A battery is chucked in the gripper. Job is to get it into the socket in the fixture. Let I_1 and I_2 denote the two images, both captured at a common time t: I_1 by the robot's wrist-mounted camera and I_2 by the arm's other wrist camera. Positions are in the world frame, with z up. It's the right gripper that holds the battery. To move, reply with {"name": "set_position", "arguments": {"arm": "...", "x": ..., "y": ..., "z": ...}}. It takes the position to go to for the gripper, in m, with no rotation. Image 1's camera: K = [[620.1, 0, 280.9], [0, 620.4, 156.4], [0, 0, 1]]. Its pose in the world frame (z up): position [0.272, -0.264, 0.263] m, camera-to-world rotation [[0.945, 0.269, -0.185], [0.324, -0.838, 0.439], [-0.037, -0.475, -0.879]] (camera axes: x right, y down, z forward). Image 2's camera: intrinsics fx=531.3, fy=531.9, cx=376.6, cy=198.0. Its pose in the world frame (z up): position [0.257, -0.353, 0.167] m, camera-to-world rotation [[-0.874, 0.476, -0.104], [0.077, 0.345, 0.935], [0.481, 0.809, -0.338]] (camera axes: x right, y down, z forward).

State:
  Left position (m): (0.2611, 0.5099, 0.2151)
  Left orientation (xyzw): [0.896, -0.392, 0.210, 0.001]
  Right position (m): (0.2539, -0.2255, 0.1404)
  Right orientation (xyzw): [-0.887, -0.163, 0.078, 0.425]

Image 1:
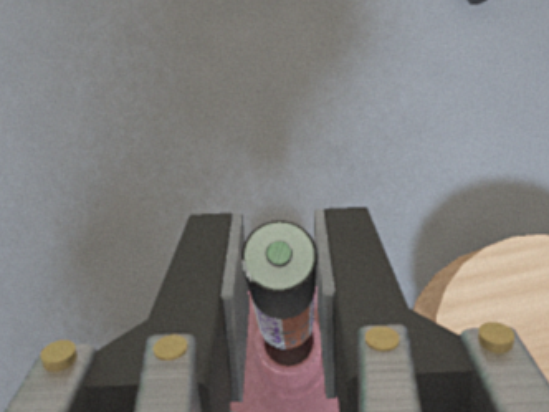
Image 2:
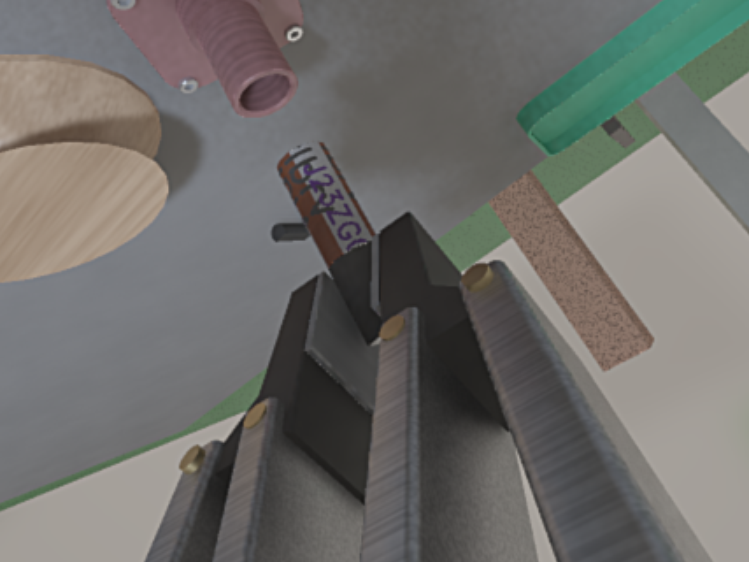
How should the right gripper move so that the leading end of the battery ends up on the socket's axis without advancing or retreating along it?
{"name": "set_position", "arguments": {"arm": "right", "x": 0.2540, "y": -0.2256, "z": 0.1404}}
